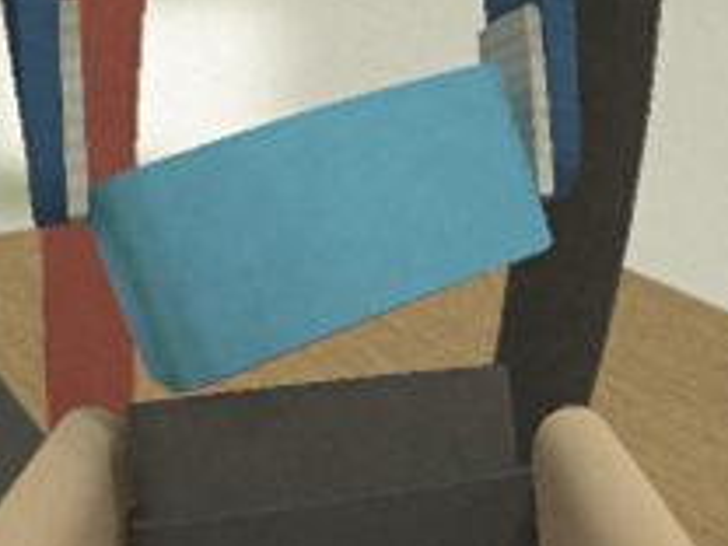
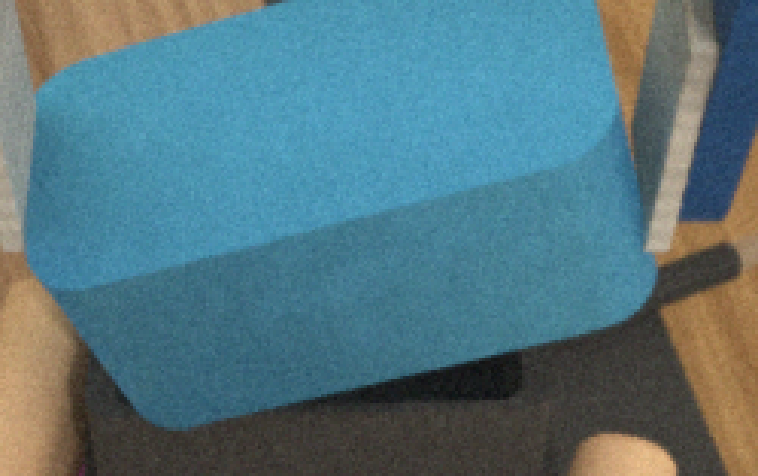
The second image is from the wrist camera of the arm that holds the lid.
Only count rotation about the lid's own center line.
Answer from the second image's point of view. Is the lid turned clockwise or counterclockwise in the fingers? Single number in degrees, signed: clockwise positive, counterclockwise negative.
-6
